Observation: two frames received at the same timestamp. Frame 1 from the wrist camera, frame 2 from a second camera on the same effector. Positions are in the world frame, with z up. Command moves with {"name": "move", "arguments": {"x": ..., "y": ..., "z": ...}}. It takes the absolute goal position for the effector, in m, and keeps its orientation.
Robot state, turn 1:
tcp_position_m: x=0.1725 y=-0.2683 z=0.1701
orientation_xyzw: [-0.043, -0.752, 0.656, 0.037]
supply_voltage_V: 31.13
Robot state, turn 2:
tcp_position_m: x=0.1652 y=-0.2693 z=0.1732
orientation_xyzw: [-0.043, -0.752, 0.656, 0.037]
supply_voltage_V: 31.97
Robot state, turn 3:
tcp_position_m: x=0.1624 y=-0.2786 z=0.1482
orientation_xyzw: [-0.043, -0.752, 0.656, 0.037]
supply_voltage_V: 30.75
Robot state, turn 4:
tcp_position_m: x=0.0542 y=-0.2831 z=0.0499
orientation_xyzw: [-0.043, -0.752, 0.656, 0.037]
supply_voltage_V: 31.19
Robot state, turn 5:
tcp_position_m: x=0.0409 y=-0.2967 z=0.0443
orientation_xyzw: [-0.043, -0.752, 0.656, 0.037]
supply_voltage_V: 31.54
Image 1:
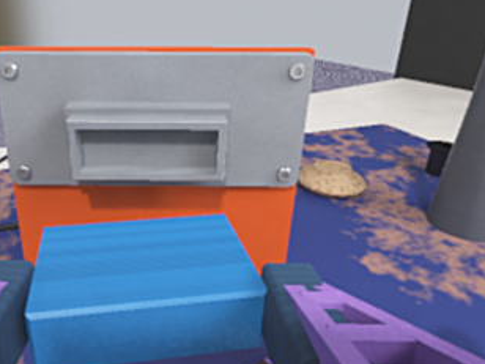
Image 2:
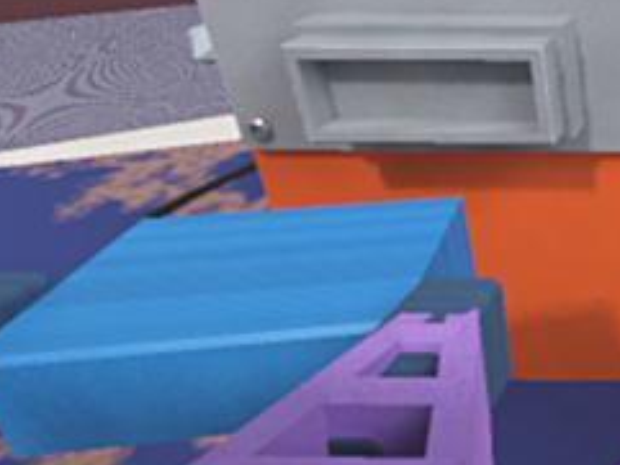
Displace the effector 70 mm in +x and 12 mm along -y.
{"name": "move", "arguments": {"x": 0.1109, "y": -0.3087, "z": 0.0443}}
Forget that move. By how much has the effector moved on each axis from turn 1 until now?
x=-0.1316 y=-0.0284 z=-0.1258
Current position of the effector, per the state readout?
x=0.0409 y=-0.2967 z=0.0443
